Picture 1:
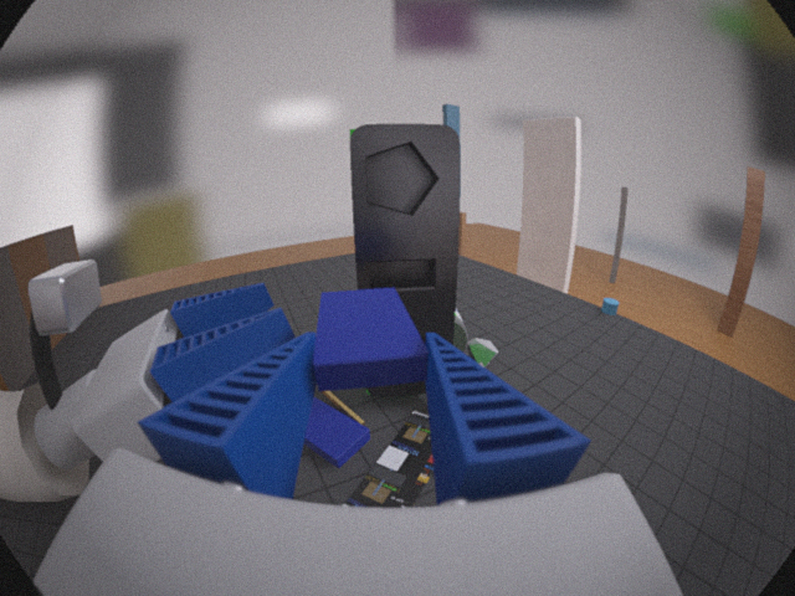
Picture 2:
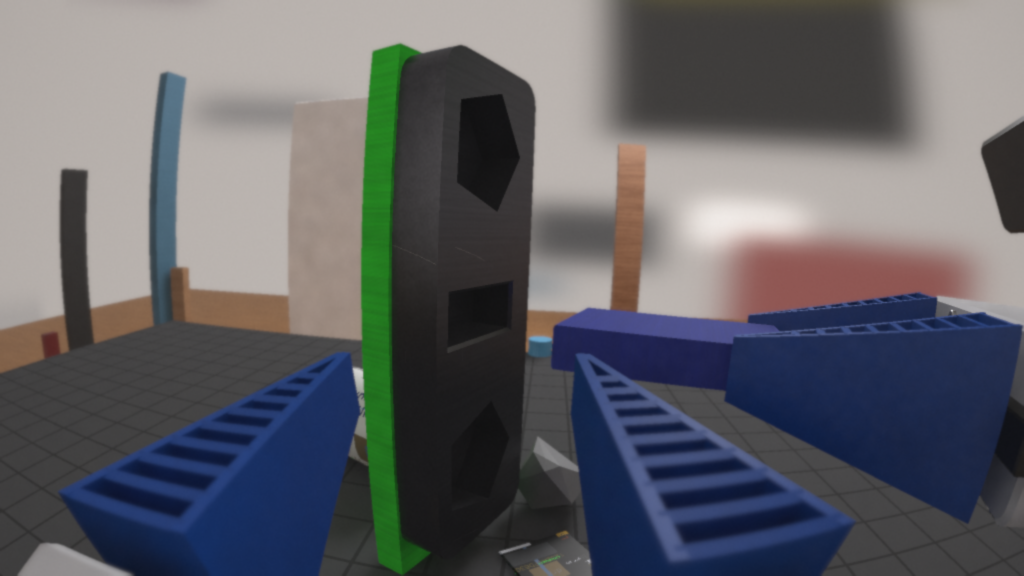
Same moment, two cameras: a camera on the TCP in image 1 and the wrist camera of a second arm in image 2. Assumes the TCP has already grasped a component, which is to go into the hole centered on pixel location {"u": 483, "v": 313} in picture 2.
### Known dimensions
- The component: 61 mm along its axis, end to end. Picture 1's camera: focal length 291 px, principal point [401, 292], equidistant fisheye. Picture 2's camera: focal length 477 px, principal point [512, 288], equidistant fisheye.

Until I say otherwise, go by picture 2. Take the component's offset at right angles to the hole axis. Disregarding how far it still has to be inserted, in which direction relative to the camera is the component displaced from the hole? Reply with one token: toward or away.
toward
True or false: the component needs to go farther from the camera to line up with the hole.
True
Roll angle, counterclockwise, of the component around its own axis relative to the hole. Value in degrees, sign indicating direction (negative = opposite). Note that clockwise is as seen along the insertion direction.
-1
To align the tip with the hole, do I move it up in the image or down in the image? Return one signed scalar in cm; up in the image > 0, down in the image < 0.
0.28
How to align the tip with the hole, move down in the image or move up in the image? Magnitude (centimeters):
0.28 cm up
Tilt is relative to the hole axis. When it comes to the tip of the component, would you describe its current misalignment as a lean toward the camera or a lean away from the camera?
Toward
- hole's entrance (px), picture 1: [401, 275]
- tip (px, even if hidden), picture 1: [358, 300]
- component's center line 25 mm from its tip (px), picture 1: [362, 323]
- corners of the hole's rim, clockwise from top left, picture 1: [367, 263], [434, 260], [433, 287], [369, 290]
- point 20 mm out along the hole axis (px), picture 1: [404, 286]
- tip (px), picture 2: [570, 334]
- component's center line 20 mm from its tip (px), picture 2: [638, 342]
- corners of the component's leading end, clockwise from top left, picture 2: [553, 326], [585, 309], [583, 340], [550, 365]
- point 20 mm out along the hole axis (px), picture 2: [530, 320]
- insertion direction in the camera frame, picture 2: [-0.88, -0.10, 0.47]
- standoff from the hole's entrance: 4.54 cm
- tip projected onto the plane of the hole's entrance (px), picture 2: [442, 314]
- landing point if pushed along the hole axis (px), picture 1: [361, 273]
